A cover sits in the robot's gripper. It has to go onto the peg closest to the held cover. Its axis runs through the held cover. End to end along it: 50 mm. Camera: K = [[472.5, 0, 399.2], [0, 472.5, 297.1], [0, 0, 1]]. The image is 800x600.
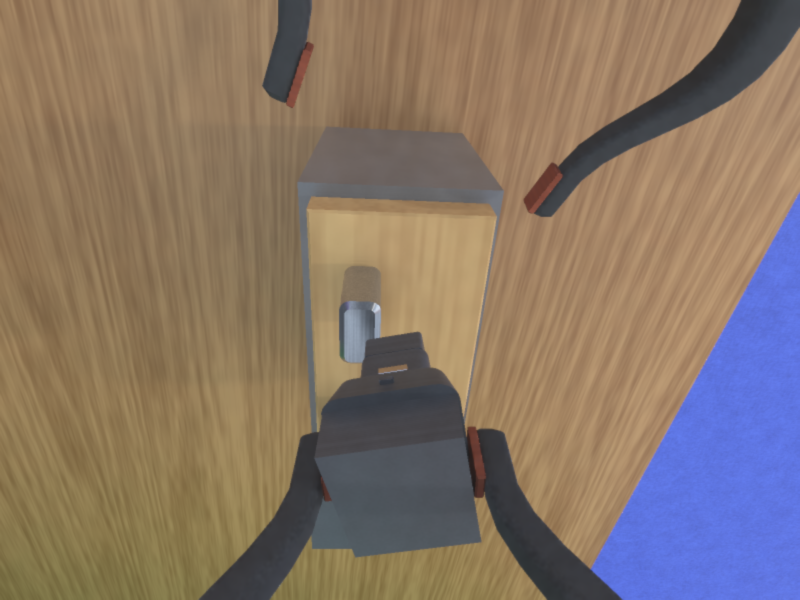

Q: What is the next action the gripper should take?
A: Twist the cover 13.7 deg clockwise, as seen from its tail end. Move the cover 14.1 mm to the left and 7.9 mm nearer to the camera. Then guide it straight on.

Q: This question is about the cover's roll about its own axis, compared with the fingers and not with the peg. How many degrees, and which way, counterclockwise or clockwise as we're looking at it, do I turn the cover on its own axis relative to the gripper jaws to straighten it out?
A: 9.6 degrees clockwise
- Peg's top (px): (359, 337)
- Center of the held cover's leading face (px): (401, 370)
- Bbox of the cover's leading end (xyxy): [364, 330, 434, 407]
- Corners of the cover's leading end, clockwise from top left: (364, 339), (420, 330), (434, 399), (383, 407)
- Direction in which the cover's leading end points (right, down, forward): [-0.01, -0.51, 0.86]

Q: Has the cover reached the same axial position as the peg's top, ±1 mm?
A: No
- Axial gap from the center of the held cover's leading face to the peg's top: 8.4 mm
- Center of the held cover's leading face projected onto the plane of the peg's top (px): (400, 355)
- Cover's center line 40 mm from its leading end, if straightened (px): (406, 468)
